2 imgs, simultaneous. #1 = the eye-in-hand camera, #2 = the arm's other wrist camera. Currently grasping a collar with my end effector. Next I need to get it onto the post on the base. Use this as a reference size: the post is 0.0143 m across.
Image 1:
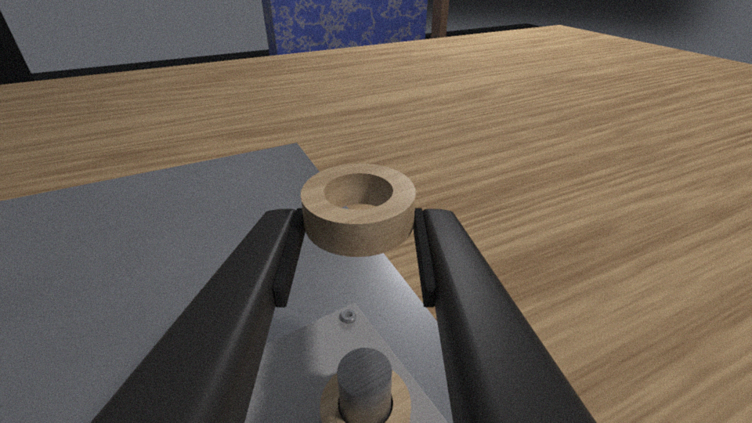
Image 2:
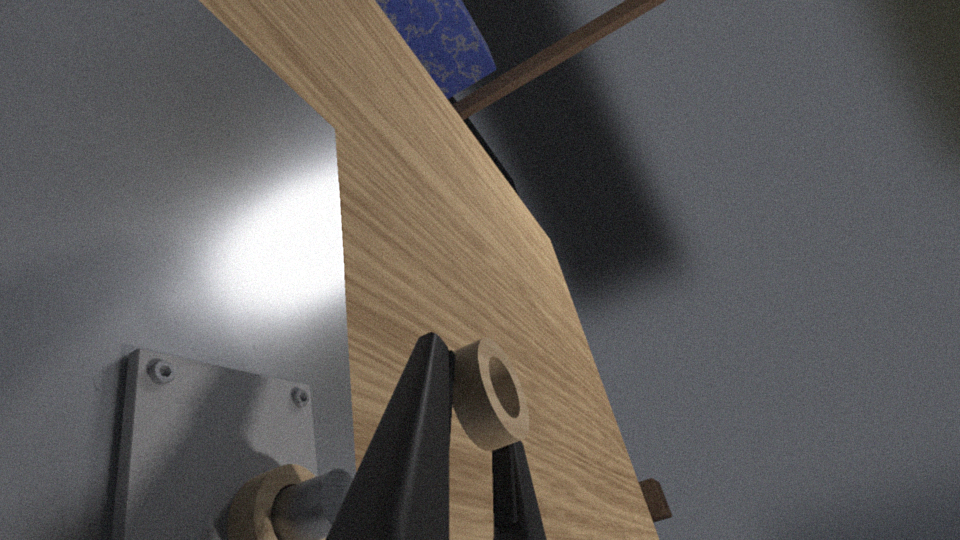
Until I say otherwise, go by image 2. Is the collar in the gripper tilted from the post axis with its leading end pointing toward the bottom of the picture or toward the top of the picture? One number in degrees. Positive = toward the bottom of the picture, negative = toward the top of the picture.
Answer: 0

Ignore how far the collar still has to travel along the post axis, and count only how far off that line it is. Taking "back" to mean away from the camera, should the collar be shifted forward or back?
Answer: forward

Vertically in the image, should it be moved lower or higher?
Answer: Lower

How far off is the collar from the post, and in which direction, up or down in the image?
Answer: 10.7 mm up

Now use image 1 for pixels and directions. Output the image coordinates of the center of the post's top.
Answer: (364, 371)

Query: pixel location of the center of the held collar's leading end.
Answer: (359, 222)

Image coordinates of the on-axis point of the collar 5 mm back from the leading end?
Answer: (358, 204)

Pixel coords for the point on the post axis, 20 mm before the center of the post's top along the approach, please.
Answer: (362, 319)

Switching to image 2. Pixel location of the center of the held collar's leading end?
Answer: (473, 399)

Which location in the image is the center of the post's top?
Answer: (341, 498)

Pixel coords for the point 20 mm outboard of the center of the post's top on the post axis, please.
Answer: (409, 473)

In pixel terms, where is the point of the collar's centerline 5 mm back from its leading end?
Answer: (490, 392)

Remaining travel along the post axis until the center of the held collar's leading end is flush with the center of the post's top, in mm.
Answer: 37.1 mm

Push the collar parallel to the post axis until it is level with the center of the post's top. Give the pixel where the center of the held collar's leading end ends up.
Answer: (353, 447)

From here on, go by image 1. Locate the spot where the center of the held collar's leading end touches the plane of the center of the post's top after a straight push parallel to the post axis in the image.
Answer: (362, 325)
